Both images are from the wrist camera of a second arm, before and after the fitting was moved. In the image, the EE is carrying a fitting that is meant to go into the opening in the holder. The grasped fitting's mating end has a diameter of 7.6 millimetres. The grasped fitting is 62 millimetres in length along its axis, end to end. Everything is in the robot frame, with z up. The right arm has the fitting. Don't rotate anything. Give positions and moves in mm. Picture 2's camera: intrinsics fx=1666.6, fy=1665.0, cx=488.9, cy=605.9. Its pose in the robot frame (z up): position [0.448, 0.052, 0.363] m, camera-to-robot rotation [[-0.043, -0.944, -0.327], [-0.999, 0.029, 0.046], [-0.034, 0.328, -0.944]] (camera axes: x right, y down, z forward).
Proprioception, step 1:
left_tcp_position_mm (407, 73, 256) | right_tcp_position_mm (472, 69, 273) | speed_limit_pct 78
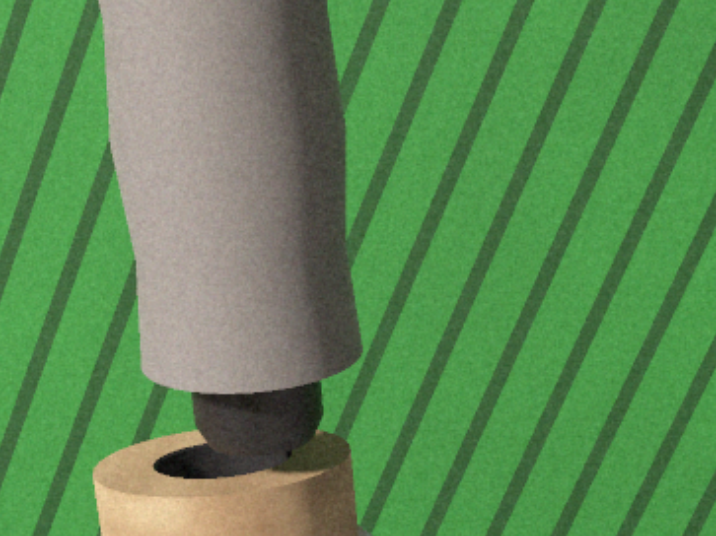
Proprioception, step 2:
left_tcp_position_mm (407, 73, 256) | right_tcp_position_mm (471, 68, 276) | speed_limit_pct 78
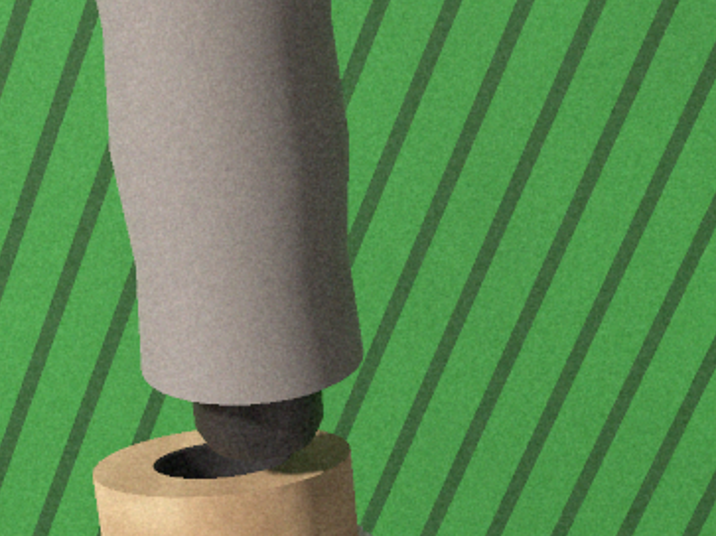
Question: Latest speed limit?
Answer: 78%

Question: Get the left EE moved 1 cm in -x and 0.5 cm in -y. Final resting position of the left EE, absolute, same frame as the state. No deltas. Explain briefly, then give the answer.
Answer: Now at (407, 73, 256)
Move by (-10, -5, 0)
x: 407 - 10 = 397
y: 73 - 5 = 68
z: 256 + 0 = 256
Final answer: (397, 68, 256)
